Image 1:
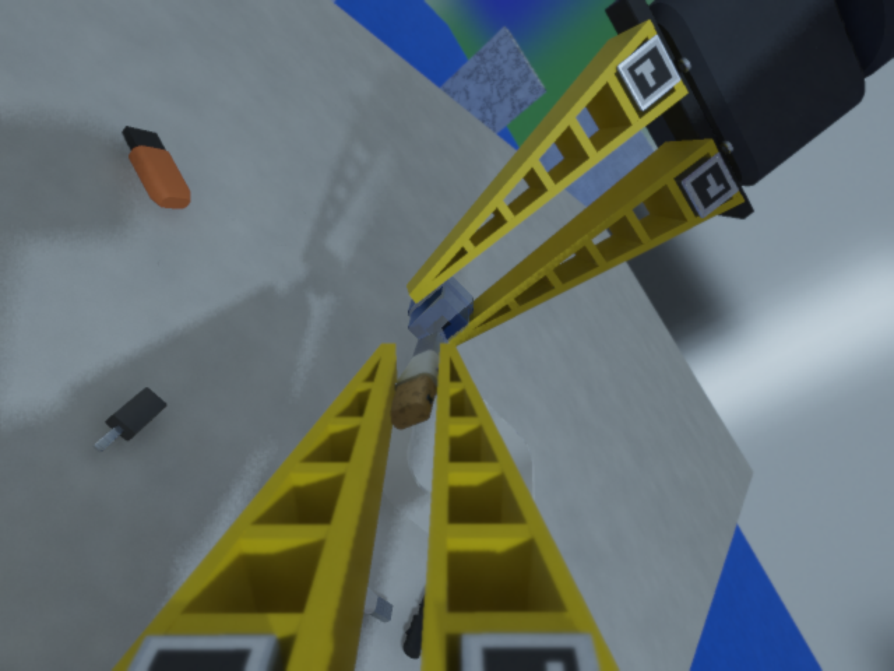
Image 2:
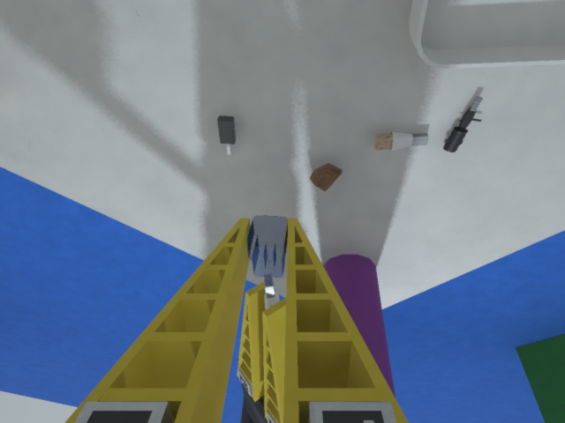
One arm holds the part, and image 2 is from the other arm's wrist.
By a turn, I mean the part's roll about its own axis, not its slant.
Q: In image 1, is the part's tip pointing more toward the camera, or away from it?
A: Away
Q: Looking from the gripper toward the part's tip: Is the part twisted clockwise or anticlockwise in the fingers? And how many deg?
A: Anticlockwise, 30.8 degrees
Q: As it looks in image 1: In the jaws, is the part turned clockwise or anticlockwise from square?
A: Anticlockwise
